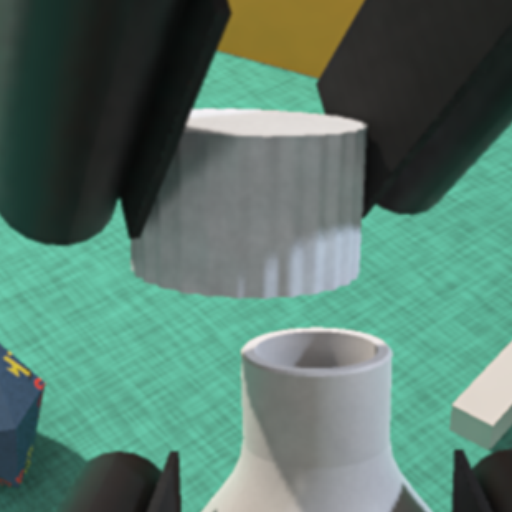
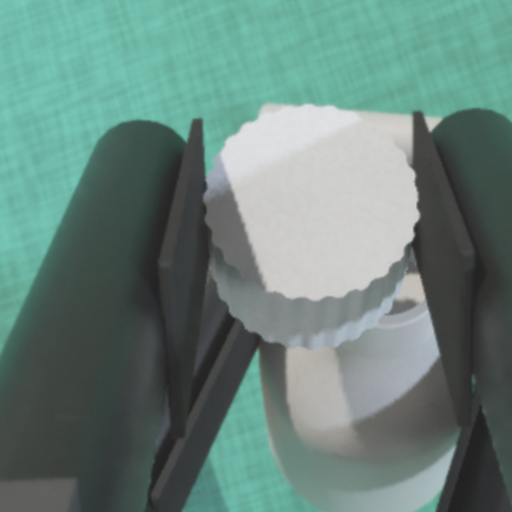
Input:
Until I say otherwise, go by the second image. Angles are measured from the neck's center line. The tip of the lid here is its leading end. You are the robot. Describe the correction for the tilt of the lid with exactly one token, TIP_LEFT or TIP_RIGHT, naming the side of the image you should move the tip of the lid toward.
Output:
TIP_RIGHT
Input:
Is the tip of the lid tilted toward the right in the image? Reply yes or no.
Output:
no
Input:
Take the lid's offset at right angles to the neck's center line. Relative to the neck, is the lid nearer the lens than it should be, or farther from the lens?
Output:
Nearer
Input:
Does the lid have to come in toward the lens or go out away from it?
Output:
out
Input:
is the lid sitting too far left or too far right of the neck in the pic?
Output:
too far left
